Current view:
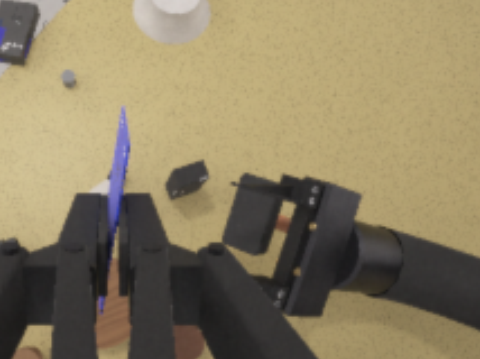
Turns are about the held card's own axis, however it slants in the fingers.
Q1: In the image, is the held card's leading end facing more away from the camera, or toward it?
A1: Away
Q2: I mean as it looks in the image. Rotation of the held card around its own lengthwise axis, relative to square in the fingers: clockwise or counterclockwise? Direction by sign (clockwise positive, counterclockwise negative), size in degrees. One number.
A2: +9
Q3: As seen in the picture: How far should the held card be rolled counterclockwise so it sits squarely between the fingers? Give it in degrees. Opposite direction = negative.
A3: +9
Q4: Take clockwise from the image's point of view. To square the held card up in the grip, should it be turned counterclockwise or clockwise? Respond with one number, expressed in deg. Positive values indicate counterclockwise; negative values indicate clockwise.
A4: +9
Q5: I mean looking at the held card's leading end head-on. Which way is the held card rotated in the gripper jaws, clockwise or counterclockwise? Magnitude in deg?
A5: 9 degrees counterclockwise
